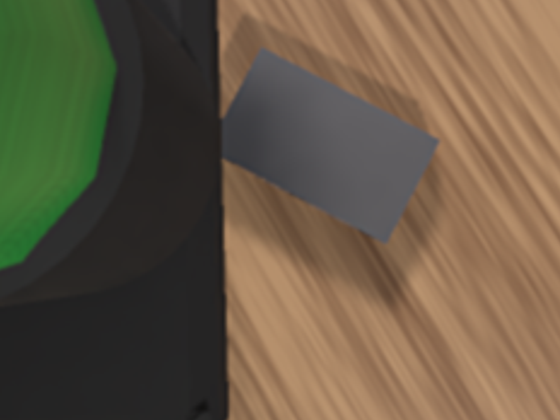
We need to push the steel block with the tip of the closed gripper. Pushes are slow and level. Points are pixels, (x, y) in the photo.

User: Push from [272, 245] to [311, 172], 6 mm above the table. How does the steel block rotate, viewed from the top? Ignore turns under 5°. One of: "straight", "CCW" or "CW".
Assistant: straight
